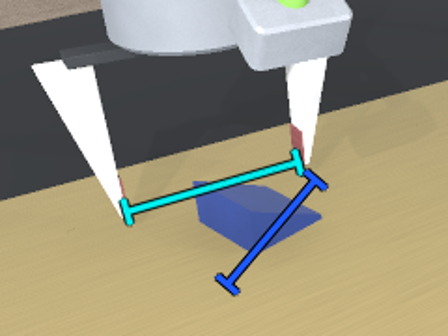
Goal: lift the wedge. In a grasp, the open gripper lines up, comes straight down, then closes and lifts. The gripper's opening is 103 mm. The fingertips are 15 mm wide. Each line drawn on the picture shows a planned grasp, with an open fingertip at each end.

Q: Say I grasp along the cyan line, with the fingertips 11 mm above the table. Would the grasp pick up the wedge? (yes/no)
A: no
